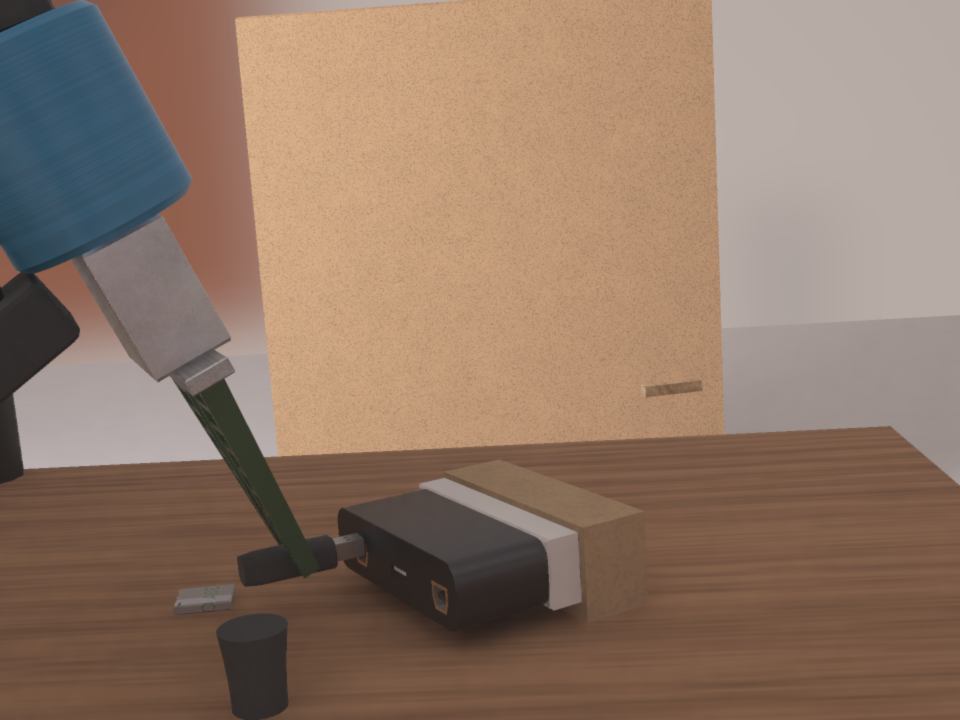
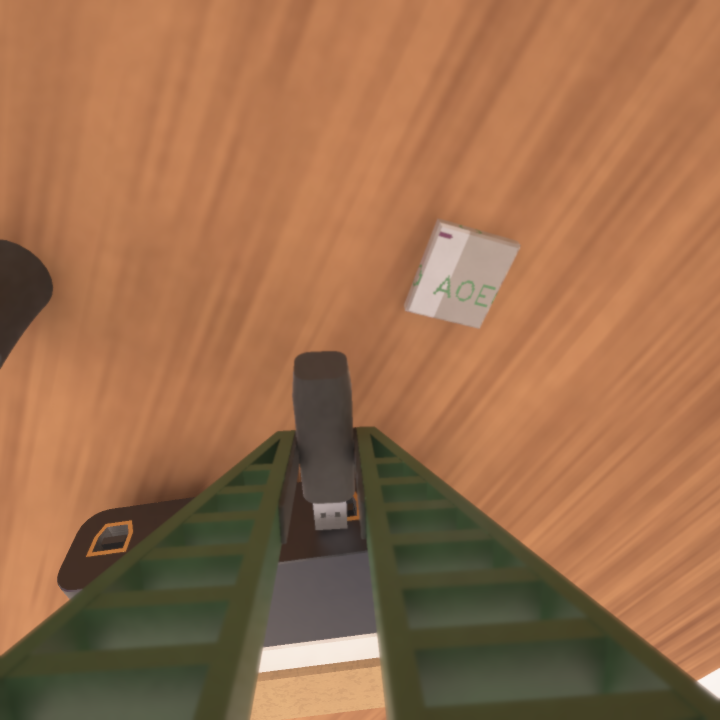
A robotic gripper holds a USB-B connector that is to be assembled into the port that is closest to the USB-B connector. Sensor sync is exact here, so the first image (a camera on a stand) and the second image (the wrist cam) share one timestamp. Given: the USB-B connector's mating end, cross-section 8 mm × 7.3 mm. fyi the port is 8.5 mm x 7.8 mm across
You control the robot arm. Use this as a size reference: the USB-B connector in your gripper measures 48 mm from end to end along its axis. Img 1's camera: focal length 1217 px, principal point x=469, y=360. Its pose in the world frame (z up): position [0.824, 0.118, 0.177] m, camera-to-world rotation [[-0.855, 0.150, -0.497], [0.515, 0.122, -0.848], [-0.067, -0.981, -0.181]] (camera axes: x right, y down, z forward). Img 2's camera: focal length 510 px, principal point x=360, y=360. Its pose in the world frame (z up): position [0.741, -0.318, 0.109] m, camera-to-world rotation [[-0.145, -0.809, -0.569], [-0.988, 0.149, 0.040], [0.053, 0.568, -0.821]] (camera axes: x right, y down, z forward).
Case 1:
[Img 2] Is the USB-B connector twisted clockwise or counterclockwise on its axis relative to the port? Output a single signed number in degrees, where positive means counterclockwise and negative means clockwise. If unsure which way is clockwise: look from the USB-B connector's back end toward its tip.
0

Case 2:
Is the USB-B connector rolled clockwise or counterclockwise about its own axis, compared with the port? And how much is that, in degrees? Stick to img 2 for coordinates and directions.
0°

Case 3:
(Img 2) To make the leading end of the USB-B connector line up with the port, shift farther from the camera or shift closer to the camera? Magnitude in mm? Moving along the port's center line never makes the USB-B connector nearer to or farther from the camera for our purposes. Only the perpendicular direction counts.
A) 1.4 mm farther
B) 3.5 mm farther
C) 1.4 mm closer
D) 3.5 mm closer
B

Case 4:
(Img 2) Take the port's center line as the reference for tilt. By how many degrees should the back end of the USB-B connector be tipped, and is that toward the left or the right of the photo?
8°, toward the left.

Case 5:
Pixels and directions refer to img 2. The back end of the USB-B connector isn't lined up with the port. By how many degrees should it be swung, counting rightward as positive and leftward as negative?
-8°

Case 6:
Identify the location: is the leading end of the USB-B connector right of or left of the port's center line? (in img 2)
left

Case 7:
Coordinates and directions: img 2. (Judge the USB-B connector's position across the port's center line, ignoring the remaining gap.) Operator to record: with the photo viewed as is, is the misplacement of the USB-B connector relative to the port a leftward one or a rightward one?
Leftward
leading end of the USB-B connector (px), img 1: x=361, y=544
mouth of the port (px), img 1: x=361, y=552
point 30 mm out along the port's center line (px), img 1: x=290, y=570
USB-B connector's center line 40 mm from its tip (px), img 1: x=261, y=566
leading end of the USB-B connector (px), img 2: x=331, y=518
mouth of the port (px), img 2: x=340, y=506
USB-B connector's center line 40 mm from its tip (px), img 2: x=322, y=395
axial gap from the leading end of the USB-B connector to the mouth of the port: 0.7 mm
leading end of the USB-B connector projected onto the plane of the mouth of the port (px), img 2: x=331, y=519
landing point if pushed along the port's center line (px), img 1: x=363, y=544
